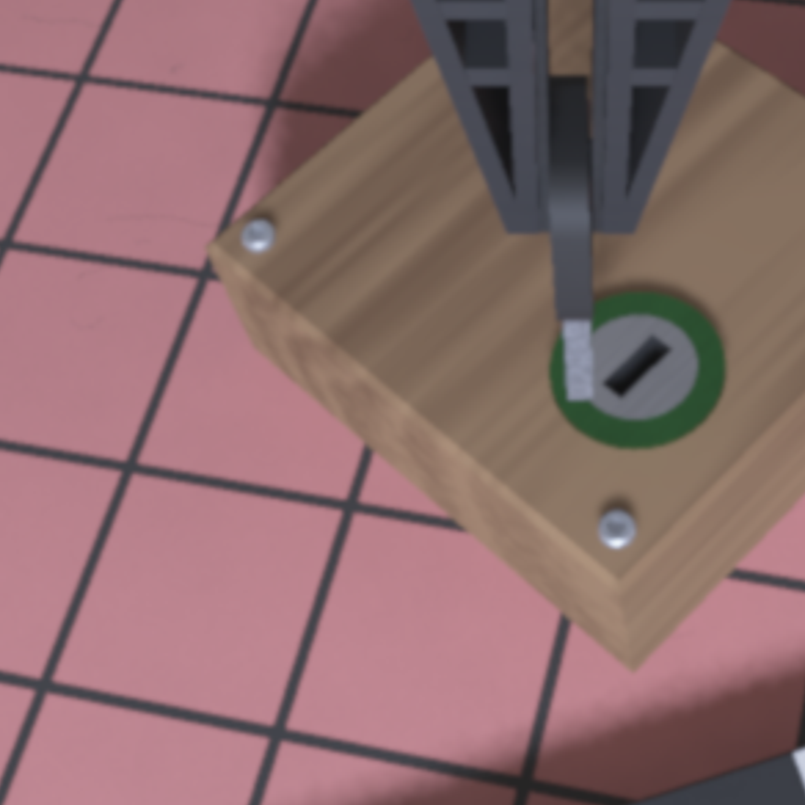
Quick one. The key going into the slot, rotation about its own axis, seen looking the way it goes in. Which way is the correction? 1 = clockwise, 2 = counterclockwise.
1
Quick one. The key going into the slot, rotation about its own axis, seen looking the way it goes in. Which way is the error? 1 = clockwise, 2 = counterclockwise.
2
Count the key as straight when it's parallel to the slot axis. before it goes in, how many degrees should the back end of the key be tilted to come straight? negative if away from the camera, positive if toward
+7°
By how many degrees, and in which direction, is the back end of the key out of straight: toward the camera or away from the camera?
7°, away from the camera
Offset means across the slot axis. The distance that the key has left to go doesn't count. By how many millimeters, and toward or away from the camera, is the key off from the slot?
7.0 mm toward the camera.
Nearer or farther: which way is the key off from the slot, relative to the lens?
Nearer
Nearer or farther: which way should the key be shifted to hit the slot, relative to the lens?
Farther
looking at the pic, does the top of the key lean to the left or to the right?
right
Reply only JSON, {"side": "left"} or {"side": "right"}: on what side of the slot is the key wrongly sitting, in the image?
{"side": "left"}
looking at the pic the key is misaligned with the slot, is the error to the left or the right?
to the left
